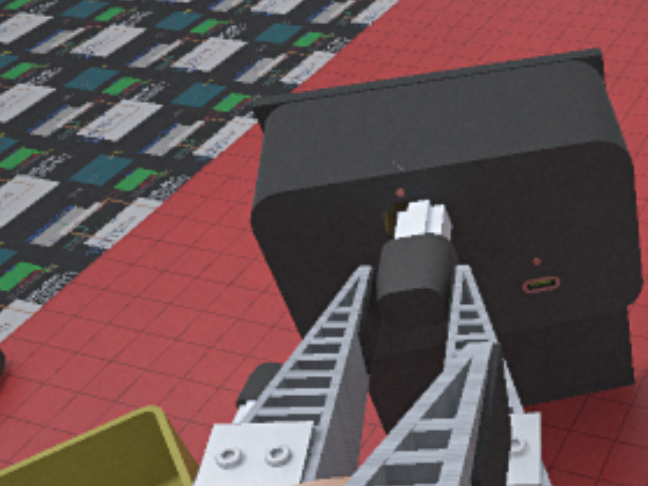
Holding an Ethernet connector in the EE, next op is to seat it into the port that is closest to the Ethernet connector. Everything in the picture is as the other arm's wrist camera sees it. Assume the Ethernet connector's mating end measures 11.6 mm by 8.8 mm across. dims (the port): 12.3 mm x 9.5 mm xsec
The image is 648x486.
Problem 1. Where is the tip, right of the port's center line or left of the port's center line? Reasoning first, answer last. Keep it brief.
Tip at (425, 218), port at (408, 219)
Gap along the axis ≈ 0.9 mm
Pushed straight in, it lands at (425, 216)
Its miss has a component of 16.9 px right
Scale that way ≈ 4.03 px/mm
Offset = 16.9 / 4.03 = 4.2 mm
Final answer: Right
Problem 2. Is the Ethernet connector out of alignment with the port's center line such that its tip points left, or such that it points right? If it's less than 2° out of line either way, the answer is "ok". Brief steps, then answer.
Tip at (425, 218)
30 mm back along its center line: (414, 296)
If it were straight, that would be at (430, 294)
The difference has a component of 15.9 px left
At about 4.44 px/mm, that's 15.9 / 4.44 = 3.6 mm
Its back end leans asin(3.6 / 30) = 7° that way, so its tip points right
Final answer: Right
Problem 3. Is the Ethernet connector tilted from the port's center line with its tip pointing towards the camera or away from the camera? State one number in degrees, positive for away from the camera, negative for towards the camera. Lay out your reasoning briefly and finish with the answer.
Tip at (425, 218)
30 mm back along its center line: (414, 296)
If it were straight, that would be at (430, 294)
The difference has a component of 2.1 px away from the camera
At about 3.27 px/mm, that's 2.1 / 3.27 = 0.6 mm
Its back end leans asin(0.6 / 30) = 1° that way, so its tip points towards the camera
Final answer: -1
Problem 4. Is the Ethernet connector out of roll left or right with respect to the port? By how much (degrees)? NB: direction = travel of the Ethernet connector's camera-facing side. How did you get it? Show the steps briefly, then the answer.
Across its tip, its midline runs from (403, 221) to (447, 214)
Matched to the port, that would run from (402, 220) to (448, 216)
So it's rolled about 5° left
Final answer: Left, 5°
